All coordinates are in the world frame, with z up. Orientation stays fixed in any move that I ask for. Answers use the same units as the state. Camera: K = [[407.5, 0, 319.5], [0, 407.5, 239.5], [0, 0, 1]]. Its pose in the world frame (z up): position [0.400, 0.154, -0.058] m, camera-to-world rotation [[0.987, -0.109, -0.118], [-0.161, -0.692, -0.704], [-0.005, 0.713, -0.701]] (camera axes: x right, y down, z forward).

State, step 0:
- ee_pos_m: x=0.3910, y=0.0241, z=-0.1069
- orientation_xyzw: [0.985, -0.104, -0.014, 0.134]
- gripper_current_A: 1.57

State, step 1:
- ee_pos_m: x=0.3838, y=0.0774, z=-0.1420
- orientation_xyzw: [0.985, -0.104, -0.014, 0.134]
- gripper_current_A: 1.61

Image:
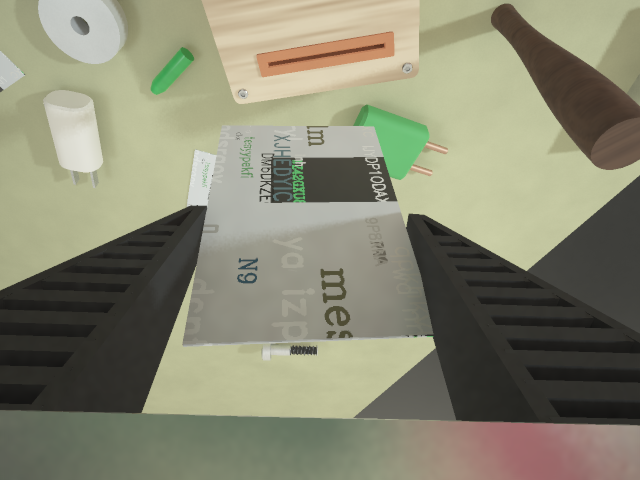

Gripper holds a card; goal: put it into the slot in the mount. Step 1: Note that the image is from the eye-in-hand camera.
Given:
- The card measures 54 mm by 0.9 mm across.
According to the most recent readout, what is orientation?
[0.985, -0.104, -0.014, 0.134]
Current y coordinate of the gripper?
0.0774
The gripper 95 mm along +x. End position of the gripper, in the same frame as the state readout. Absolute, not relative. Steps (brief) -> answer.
Now at x=0.3838, y=0.0774, z=-0.1420
Move by x=0.0950, y=0.0000, z=0.0000
x: 0.3838 + 0.0950 = 0.4788
y: 0.0774 + 0.0000 = 0.0774
z: -0.1420 + 0.0000 = -0.1420
So: x=0.4788, y=0.0774, z=-0.1420
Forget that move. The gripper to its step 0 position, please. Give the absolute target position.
x=0.3910, y=0.0241, z=-0.1069
